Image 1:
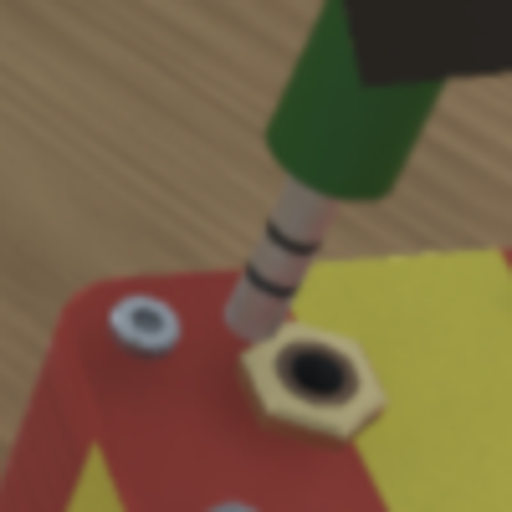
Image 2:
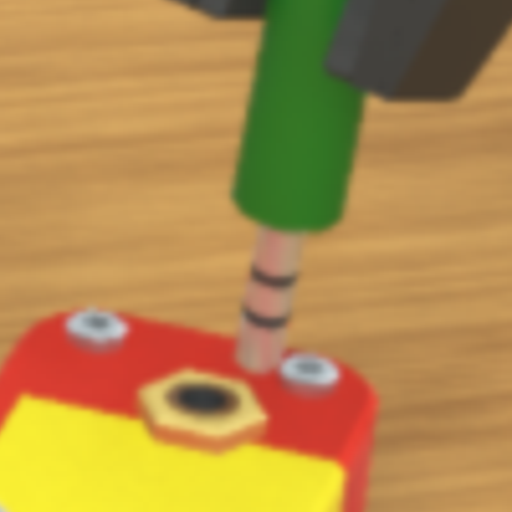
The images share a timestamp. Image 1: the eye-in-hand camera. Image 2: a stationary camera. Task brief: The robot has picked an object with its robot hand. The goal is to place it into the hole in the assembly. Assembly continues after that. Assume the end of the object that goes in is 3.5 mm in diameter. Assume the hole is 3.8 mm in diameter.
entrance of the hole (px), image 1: (317, 373)
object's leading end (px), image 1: (248, 328)
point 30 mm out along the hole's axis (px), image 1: (488, 17)
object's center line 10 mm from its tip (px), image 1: (306, 207)
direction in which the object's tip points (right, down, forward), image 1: [-0.38, 0.81, 0.44]
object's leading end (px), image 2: (256, 363)
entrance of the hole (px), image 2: (202, 399)
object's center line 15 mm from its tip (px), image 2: (290, 189)
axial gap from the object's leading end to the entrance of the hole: 1.6 mm
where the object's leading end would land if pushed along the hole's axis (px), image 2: (254, 382)
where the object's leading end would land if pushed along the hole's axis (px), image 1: (241, 344)
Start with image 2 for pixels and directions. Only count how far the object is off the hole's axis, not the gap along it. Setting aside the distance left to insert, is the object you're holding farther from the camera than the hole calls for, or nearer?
Farther
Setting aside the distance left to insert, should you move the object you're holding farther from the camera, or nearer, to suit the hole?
Nearer
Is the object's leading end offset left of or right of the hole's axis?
right
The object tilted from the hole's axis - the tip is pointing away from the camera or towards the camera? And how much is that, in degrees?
6° away
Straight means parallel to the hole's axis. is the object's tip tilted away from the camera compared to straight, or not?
yes
